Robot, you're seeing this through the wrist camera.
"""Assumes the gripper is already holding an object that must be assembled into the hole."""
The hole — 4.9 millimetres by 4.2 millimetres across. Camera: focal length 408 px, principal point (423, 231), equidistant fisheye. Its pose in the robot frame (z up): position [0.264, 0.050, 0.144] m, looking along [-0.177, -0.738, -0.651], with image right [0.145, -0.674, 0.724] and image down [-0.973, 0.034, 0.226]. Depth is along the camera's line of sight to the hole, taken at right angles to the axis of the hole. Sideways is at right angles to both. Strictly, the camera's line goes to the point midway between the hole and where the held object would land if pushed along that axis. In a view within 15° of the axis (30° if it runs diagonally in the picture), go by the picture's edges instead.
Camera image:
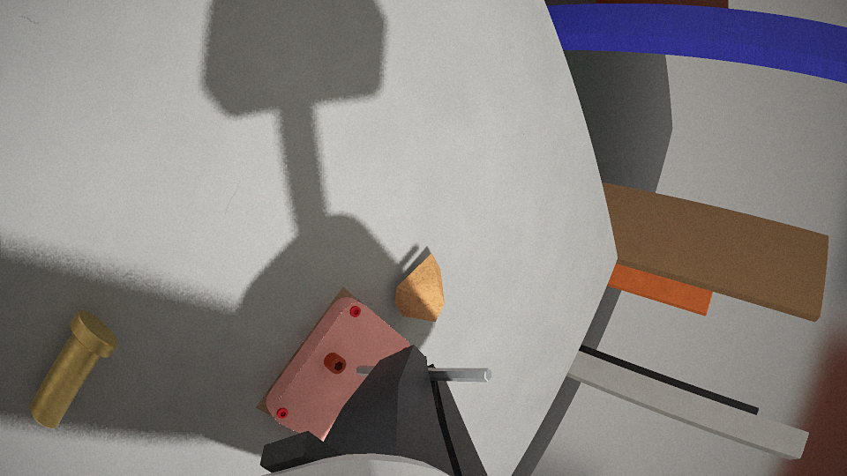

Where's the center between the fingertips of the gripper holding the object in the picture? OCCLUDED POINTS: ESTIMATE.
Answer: (412, 367)

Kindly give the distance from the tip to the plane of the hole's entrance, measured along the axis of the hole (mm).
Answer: 13.8 mm

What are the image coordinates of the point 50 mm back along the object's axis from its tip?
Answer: (455, 374)

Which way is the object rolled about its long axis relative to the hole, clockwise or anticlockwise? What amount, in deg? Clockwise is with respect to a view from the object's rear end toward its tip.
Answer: Hard to tell from this view: somewhere between 20° clockwise and 10° anticlockwise. I'd look again from closer, or from another side.

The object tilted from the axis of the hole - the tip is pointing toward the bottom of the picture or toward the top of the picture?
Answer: Down

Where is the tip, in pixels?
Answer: (359, 370)

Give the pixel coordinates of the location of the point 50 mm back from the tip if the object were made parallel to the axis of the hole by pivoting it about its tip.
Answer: (441, 426)

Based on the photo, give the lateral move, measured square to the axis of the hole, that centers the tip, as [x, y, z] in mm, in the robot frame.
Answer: [-3.5, 2.1, 0.1]

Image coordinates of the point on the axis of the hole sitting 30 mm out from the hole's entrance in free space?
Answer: (377, 395)

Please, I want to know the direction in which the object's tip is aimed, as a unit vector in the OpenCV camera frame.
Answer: [-0.75, 0.20, 0.63]

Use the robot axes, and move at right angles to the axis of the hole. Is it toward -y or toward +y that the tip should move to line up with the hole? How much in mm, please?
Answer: +y, 2.1 mm

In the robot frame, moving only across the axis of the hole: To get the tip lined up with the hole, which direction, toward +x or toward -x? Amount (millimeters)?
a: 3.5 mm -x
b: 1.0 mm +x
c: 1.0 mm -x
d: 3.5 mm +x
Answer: a

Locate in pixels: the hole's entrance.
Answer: (338, 366)

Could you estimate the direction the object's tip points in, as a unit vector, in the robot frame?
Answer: [-0.42, 0.05, -0.91]

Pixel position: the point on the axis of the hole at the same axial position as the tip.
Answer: (355, 378)

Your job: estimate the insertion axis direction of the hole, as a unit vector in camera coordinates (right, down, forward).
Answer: [-0.66, -0.14, 0.74]

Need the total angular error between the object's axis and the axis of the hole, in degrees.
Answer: 21°
